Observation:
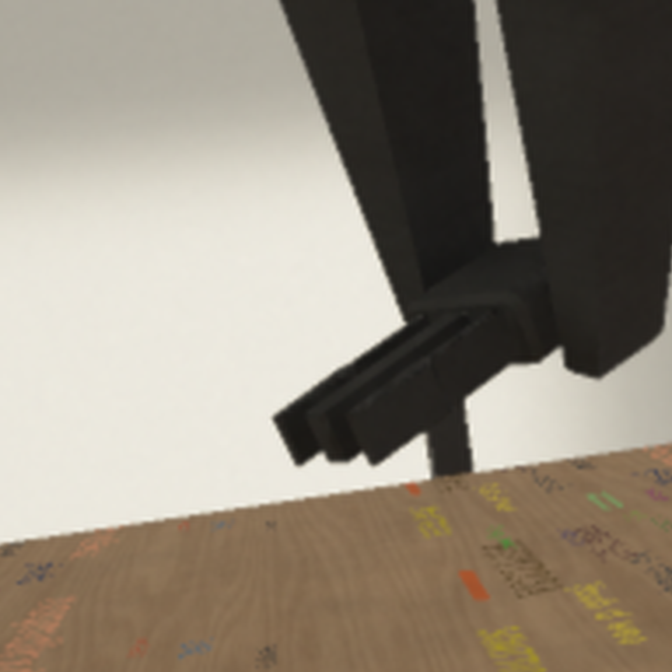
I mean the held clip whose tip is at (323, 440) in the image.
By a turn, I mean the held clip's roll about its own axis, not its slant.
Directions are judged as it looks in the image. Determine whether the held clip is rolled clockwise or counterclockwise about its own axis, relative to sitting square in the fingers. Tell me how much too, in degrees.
17° counterclockwise

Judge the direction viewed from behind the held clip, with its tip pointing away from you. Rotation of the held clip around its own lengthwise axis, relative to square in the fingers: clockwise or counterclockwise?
Clockwise

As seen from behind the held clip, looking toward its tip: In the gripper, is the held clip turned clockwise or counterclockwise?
Clockwise
